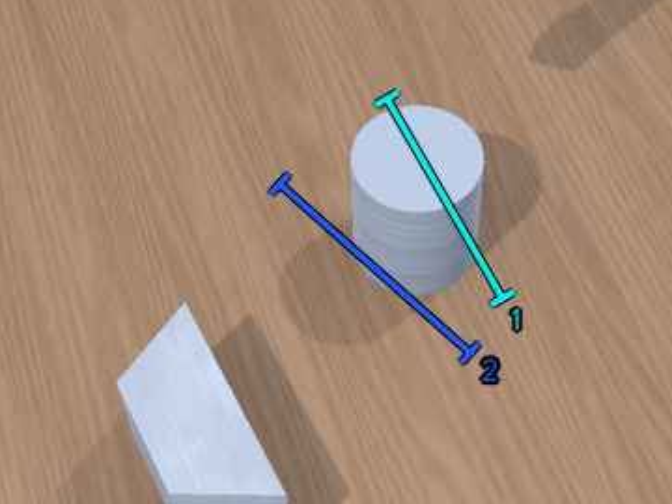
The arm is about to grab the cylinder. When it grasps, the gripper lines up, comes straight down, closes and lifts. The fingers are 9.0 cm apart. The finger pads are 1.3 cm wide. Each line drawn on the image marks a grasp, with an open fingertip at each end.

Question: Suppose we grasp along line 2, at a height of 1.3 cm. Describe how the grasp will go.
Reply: A finger catches its edge, and pushes it aside.
